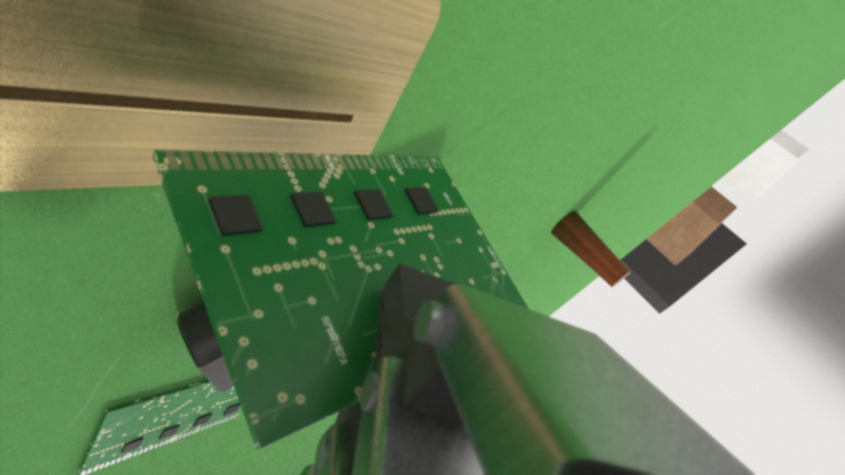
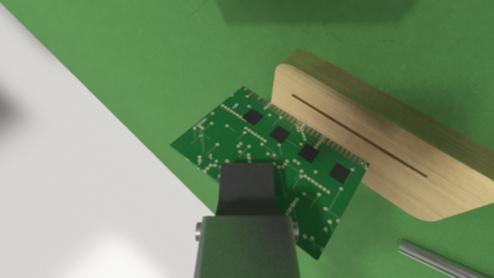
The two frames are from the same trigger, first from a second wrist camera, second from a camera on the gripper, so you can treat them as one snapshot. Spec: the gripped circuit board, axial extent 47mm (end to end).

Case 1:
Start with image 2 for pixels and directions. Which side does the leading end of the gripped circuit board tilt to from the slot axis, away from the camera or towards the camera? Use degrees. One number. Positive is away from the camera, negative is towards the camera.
11.4
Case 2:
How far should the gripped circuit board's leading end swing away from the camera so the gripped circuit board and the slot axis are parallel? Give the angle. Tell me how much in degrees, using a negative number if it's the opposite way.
-11.4
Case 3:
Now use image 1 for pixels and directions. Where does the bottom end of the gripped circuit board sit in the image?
[330, 155]
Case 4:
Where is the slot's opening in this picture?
[209, 109]
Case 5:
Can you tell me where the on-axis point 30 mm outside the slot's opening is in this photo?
[286, 226]
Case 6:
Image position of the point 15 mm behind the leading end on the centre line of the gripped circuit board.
[360, 216]
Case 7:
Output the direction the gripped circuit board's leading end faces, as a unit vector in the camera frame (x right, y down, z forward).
[-0.46, -0.84, 0.30]
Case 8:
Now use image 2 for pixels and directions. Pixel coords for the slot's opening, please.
[353, 132]
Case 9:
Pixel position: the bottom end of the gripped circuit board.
[301, 122]
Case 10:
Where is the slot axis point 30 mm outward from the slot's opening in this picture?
[317, 183]
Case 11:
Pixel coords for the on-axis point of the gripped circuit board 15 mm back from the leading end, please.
[283, 142]
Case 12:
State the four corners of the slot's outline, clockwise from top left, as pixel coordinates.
[293, 94], [426, 175], [423, 177], [292, 97]
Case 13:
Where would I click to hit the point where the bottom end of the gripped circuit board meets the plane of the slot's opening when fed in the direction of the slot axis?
[314, 106]
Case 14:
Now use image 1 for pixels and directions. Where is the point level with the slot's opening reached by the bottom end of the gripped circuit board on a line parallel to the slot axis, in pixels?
[304, 123]
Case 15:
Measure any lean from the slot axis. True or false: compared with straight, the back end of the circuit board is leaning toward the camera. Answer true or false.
false
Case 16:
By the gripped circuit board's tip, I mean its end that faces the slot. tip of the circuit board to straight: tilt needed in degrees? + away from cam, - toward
+7.1°
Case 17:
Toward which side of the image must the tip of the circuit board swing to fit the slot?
Left
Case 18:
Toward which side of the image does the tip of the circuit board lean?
Right
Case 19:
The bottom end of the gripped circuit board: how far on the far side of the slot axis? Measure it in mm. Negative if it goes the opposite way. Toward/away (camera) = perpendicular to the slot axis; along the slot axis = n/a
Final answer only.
16
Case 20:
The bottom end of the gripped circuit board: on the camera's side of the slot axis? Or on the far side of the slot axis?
Far side
